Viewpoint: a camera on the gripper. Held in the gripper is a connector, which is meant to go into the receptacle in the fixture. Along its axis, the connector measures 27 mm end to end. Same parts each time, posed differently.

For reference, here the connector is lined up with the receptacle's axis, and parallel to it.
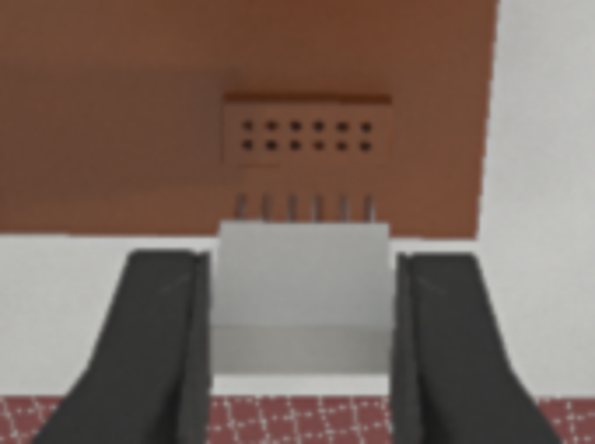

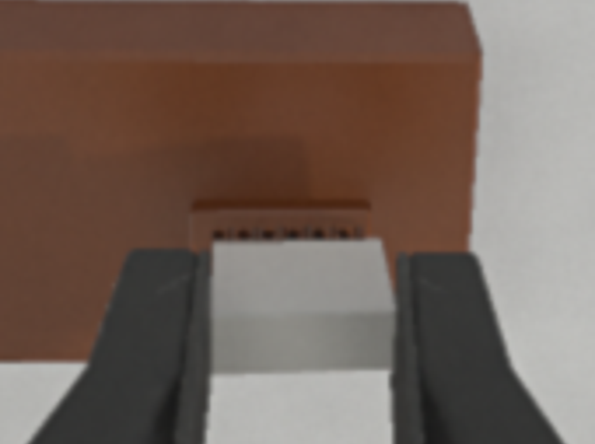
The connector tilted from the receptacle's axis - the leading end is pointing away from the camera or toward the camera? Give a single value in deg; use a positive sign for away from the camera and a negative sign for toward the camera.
8
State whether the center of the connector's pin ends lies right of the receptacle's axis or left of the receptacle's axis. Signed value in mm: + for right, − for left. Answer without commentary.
2.0
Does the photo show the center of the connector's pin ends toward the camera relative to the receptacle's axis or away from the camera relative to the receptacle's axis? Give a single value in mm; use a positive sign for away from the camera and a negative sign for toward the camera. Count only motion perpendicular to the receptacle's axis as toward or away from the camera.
-2.3
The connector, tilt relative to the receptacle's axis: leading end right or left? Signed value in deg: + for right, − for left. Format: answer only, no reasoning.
-2
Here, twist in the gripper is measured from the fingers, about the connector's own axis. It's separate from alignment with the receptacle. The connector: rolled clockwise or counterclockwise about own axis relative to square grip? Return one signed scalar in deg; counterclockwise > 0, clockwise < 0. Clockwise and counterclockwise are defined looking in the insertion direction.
0
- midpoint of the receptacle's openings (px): (280, 246)
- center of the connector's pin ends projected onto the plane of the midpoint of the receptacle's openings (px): (295, 232)

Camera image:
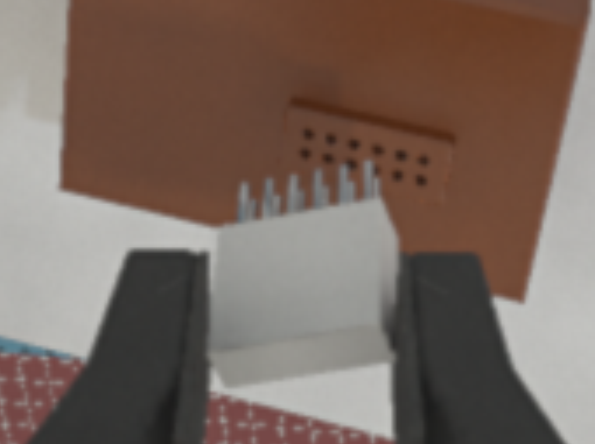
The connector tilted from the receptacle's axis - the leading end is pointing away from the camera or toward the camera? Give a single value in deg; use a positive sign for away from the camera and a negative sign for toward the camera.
-10
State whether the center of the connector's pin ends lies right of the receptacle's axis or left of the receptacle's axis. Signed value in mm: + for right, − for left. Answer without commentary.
-5.7
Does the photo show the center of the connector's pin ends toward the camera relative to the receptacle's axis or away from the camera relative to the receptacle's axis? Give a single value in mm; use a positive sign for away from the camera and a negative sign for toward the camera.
-3.3
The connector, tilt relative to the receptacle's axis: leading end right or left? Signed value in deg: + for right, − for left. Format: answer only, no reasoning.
-15
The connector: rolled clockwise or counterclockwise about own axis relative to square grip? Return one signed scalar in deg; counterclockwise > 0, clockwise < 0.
18
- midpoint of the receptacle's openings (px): (363, 157)
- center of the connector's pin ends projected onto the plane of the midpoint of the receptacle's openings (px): (334, 126)

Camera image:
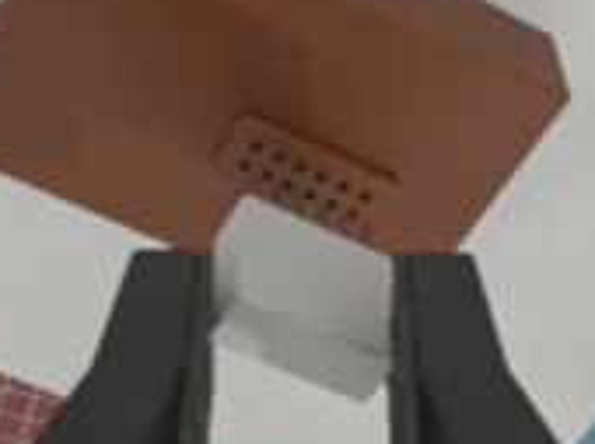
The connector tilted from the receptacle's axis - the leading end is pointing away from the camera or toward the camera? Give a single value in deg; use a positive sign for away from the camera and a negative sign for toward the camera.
0
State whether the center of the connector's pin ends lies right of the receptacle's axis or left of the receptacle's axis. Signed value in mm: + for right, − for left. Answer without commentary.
0.0
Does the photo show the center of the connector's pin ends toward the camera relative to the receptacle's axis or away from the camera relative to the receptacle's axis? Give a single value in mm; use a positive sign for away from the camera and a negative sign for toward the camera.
0.1
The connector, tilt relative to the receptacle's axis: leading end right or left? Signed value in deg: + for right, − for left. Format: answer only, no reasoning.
0
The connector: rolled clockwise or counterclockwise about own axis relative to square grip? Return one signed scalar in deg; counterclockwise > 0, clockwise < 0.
-28
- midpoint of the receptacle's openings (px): (305, 182)
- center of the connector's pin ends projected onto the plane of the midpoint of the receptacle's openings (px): (305, 182)

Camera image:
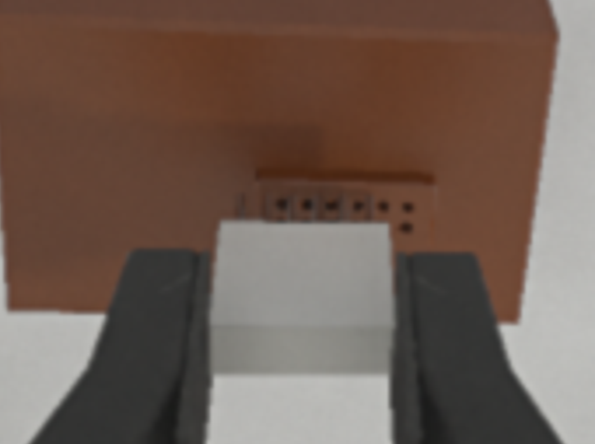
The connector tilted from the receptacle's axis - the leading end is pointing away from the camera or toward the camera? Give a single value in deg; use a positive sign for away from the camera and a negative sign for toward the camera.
0
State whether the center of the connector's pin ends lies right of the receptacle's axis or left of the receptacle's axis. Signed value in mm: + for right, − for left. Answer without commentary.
-5.4
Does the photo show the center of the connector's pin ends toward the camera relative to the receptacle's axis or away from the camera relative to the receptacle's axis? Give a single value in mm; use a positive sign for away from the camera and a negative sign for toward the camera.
-2.5
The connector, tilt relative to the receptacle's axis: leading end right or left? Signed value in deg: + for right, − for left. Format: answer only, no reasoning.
0
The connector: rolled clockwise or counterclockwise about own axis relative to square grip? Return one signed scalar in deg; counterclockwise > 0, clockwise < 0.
0
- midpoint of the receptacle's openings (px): (344, 216)
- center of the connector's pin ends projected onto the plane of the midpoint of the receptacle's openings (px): (305, 202)

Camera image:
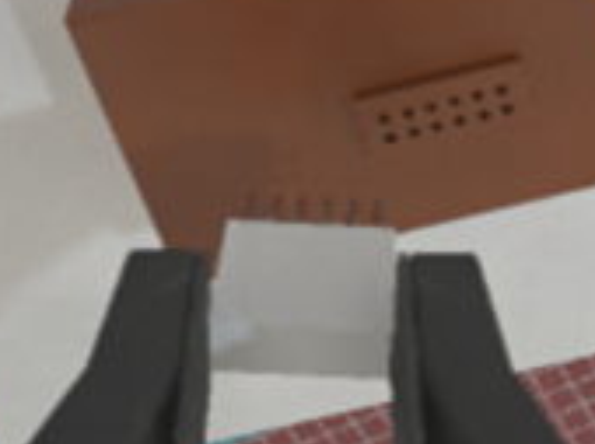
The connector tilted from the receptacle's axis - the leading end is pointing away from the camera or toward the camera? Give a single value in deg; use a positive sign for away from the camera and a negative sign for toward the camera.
2
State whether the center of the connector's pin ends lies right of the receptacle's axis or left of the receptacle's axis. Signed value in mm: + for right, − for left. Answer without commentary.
-19.3
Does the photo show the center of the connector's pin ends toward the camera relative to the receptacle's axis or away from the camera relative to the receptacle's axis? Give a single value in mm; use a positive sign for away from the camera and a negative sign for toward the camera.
5.6
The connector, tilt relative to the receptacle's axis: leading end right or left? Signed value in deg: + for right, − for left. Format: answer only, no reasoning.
3
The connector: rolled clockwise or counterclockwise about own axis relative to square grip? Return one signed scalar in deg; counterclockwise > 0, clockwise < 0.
0
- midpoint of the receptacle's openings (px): (445, 115)
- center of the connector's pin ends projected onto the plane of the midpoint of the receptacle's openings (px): (315, 155)
